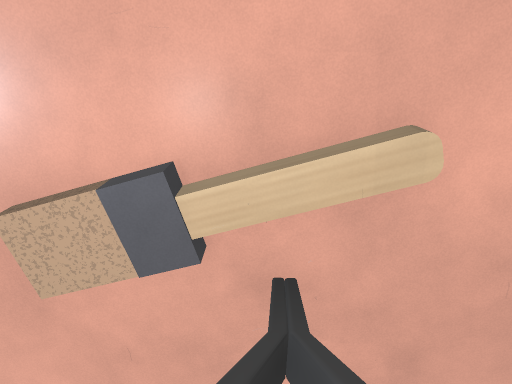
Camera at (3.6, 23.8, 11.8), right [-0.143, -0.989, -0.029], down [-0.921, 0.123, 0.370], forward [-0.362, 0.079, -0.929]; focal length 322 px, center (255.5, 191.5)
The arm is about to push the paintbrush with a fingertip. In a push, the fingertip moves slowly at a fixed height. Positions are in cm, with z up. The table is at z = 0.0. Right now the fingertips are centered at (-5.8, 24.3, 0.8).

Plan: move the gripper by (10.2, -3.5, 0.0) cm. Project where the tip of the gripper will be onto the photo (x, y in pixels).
(360, 18)

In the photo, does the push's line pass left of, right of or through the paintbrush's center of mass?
Right of it

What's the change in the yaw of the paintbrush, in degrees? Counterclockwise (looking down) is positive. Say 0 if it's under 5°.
33
